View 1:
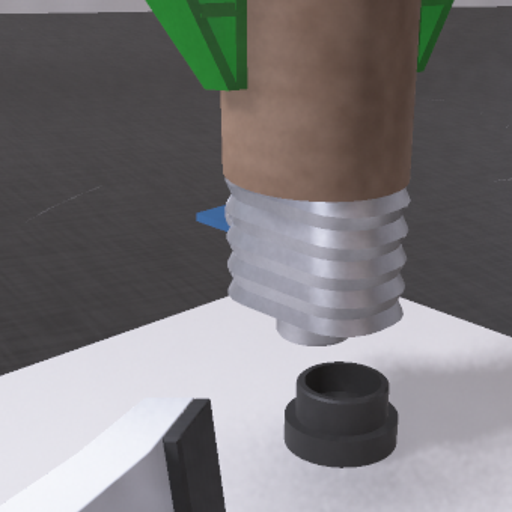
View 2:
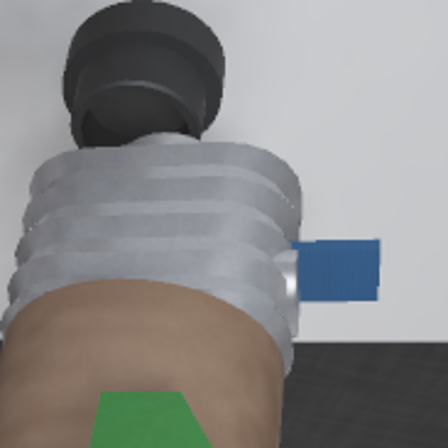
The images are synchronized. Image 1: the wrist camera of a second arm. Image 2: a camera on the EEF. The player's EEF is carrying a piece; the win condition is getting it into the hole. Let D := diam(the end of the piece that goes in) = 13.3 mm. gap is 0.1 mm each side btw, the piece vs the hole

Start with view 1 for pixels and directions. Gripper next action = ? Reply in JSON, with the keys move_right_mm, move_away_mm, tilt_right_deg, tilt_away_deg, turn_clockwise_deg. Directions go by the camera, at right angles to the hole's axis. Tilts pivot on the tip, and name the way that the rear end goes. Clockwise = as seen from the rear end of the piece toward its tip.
{"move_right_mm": 5.3, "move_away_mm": -2.1, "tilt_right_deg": 1, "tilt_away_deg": 0, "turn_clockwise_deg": 0}
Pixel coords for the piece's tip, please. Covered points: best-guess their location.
(314, 331)
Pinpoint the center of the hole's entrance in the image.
(343, 380)
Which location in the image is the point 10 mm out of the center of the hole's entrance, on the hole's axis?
(345, 328)
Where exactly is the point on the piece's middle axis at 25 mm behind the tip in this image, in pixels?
(317, 190)
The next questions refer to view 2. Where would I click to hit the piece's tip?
(168, 171)
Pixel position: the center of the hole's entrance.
(134, 133)
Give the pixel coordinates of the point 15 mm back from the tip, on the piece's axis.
(154, 271)
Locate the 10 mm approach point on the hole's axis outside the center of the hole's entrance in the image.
(124, 194)
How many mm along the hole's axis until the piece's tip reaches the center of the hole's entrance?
8.4 mm
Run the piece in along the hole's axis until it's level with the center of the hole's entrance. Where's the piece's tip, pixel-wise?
(176, 120)
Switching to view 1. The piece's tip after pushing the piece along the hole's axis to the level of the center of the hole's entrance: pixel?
(313, 374)
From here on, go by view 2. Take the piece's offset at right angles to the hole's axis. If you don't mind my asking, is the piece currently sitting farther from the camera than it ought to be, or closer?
closer
